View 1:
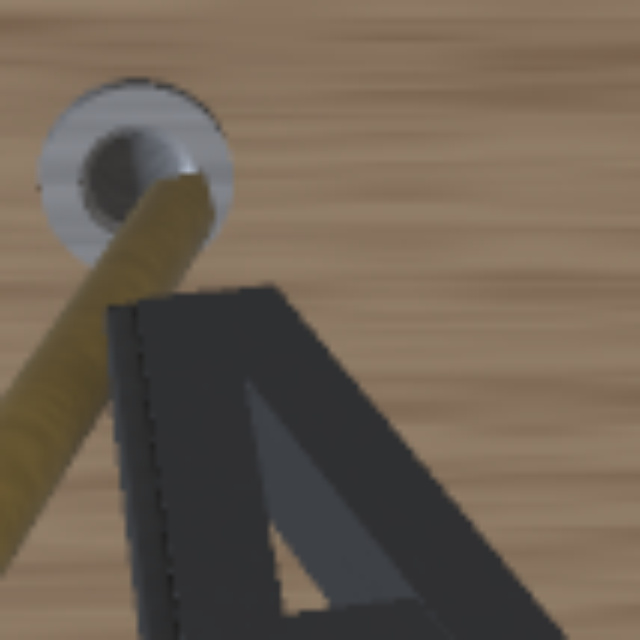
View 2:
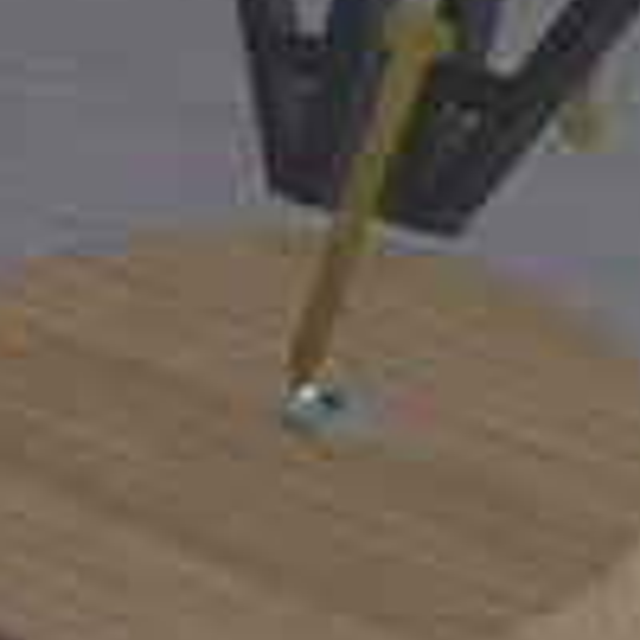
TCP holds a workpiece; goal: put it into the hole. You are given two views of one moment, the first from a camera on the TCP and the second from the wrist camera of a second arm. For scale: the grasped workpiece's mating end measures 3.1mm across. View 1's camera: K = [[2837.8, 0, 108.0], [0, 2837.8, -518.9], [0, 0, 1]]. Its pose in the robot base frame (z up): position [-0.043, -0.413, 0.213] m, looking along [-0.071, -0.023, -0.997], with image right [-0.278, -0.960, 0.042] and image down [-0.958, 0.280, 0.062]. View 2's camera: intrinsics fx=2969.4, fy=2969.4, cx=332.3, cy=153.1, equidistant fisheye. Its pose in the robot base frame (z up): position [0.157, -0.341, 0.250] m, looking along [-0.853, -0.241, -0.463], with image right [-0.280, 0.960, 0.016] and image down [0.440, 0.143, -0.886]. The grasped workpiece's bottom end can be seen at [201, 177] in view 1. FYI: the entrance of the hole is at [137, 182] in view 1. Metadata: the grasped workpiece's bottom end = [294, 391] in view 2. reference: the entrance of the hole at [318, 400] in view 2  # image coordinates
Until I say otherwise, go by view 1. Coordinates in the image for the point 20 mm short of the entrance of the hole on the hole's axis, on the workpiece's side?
[166, 356]

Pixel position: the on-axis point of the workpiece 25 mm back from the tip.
[48, 411]

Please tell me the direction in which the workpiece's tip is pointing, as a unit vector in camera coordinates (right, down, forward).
[0.24, -0.08, 0.97]

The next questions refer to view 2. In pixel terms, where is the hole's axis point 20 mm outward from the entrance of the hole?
[321, 222]

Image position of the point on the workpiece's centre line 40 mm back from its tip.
[406, 65]

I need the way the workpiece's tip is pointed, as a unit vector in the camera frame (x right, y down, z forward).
[-0.26, 0.79, 0.56]

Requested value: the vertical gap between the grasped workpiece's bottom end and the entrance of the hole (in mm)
0 mm

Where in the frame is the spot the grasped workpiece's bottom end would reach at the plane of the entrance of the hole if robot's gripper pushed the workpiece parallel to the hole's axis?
[294, 393]

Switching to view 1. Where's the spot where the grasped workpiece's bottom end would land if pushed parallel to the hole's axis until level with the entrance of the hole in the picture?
[200, 175]

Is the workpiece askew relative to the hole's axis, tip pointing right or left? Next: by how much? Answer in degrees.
right, 16 deg

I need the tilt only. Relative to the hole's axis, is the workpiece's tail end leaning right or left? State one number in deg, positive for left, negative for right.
16

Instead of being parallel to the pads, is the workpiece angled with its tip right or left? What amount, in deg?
right, 17 deg
